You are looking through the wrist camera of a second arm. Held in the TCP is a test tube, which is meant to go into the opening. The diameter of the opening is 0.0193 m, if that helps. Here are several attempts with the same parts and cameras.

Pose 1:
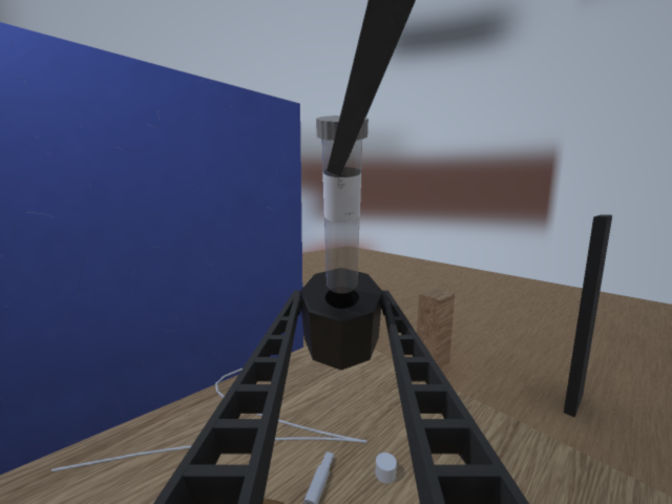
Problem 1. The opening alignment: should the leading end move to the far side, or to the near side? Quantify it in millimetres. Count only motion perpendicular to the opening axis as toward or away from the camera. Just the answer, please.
0.0 mm
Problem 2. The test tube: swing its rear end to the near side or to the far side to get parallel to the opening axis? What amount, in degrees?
0°
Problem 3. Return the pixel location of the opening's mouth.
(341, 297)
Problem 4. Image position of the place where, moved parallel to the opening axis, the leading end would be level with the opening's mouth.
(341, 297)
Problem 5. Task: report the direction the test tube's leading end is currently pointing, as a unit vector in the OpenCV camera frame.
[0.00, 0.87, 0.50]
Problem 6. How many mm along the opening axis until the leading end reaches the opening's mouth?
8.8 mm

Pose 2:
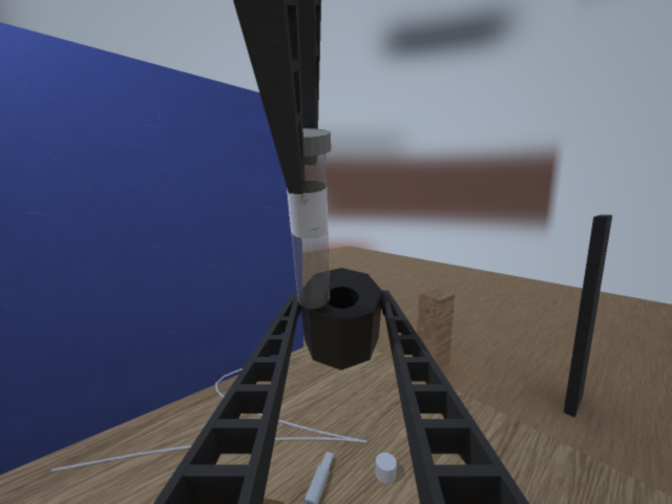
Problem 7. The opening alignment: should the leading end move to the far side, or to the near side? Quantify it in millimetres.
Far side, 6.3 mm
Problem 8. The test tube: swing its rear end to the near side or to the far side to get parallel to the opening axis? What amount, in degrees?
0°
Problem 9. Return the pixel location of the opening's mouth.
(341, 297)
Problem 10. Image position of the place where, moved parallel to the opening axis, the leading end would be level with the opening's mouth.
(314, 305)
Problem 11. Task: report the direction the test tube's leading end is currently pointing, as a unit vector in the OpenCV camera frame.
[0.00, 0.87, 0.50]
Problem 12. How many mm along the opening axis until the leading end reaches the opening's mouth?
4.5 mm

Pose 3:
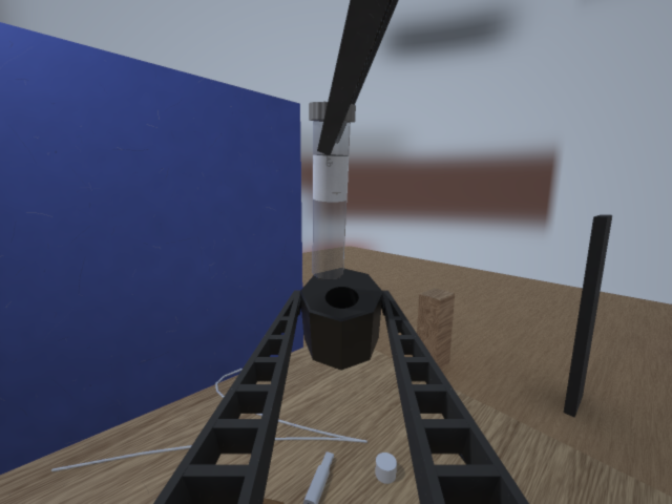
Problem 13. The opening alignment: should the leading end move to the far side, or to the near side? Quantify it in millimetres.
Near side, 3.0 mm
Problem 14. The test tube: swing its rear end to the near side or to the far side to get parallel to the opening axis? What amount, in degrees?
Near side, 10°
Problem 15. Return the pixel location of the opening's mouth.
(341, 297)
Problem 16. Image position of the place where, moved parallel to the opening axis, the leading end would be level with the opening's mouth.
(328, 293)
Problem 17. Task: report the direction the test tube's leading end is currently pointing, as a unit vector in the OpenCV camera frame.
[-0.04, 0.94, 0.34]
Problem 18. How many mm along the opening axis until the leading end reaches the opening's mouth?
14.0 mm

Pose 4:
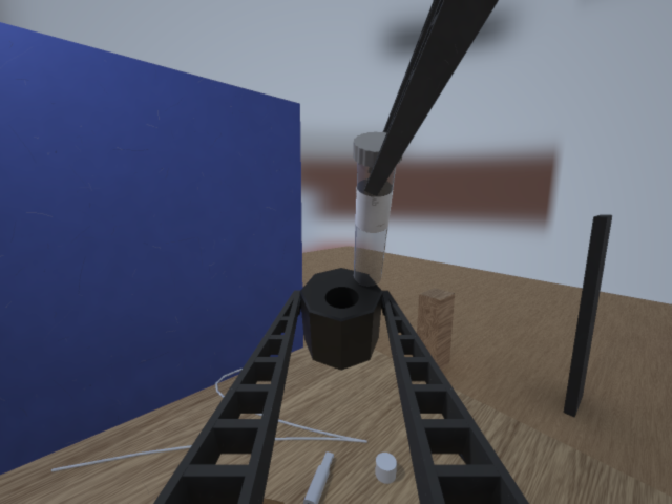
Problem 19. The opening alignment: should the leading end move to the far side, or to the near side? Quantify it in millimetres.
Near side, 18.0 mm
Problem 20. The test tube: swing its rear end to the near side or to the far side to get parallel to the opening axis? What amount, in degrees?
Far side, 12°
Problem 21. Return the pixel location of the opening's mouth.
(341, 297)
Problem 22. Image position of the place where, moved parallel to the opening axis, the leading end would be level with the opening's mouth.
(367, 279)
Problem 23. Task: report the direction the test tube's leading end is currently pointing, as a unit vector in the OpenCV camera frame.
[0.00, 0.74, 0.67]
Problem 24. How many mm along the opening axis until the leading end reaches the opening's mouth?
1.7 mm

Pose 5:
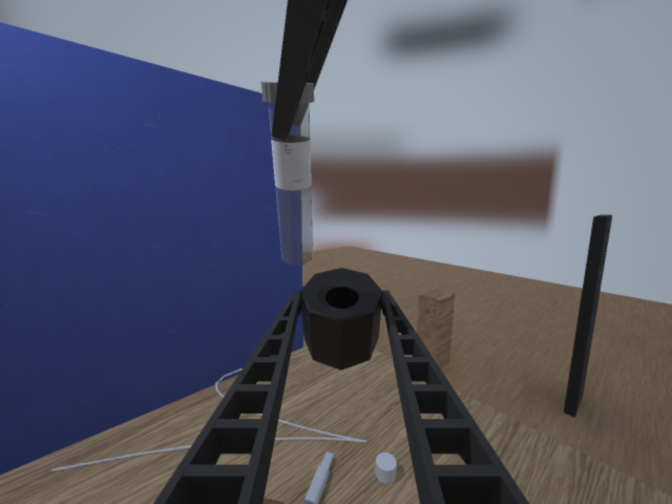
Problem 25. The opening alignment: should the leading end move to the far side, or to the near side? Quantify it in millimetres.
Near side, 10.2 mm
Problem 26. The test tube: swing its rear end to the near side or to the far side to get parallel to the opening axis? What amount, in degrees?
0°
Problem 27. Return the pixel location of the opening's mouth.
(341, 297)
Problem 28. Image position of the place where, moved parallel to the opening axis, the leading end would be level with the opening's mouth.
(300, 288)
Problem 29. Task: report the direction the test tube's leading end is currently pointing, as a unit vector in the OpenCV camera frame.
[-0.03, 0.86, 0.50]
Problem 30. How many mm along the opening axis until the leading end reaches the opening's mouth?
21.5 mm

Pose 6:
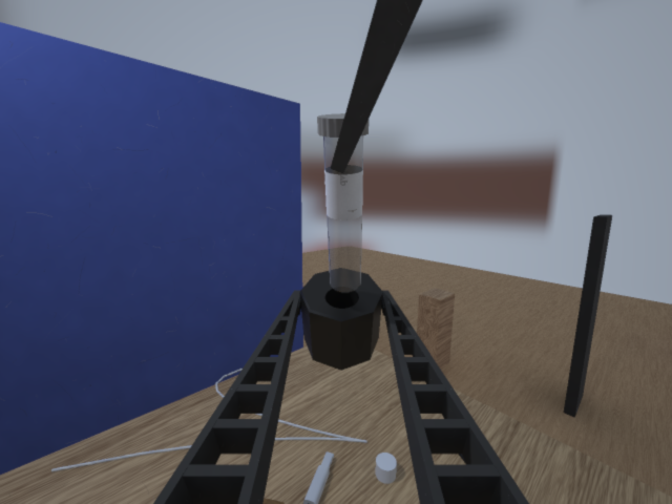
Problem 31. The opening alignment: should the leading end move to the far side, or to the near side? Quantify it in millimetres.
Far side, 0.3 mm
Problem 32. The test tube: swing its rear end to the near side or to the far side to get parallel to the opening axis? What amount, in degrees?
Near side, 1°
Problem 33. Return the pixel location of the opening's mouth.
(341, 297)
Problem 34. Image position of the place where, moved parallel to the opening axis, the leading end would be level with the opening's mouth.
(345, 297)
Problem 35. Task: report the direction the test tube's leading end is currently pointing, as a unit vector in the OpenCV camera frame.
[0.02, 0.87, 0.48]
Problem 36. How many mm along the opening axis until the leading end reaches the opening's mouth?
9.7 mm

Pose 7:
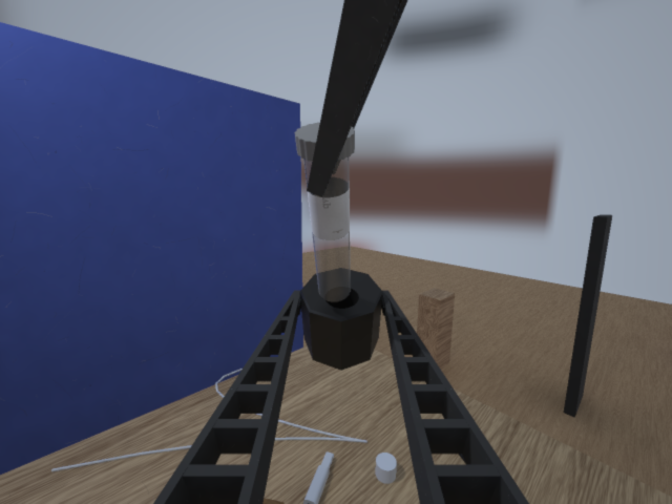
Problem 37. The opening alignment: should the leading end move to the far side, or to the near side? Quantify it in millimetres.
Far side, 4.2 mm
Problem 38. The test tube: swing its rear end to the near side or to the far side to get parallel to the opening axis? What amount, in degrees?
Far side, 10°
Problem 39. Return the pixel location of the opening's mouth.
(341, 297)
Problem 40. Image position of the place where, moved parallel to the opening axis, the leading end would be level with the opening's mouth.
(334, 302)
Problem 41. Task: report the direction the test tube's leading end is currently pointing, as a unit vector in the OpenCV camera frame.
[0.03, 0.76, 0.64]
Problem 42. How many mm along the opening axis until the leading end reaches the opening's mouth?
8.0 mm

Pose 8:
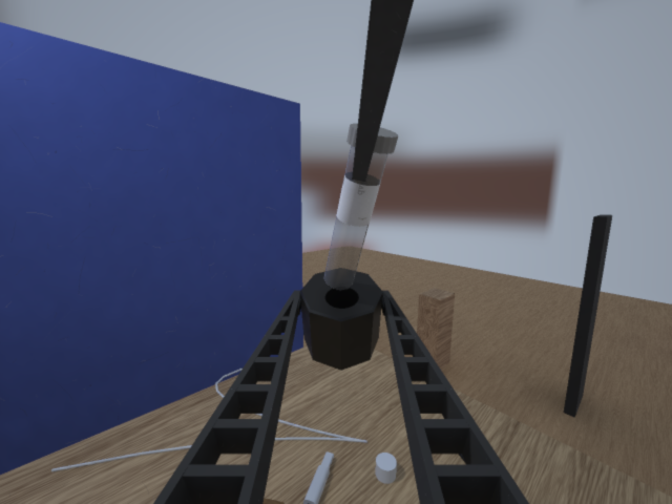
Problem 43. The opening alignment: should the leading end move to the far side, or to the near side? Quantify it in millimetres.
Near side, 7.9 mm
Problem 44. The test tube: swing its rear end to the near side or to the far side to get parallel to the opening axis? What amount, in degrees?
Far side, 3°
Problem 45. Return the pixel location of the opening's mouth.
(341, 297)
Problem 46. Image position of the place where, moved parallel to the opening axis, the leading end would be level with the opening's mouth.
(338, 288)
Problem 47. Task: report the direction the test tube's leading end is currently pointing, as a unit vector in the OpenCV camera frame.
[-0.19, 0.83, 0.53]
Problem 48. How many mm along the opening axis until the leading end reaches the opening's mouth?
5.4 mm
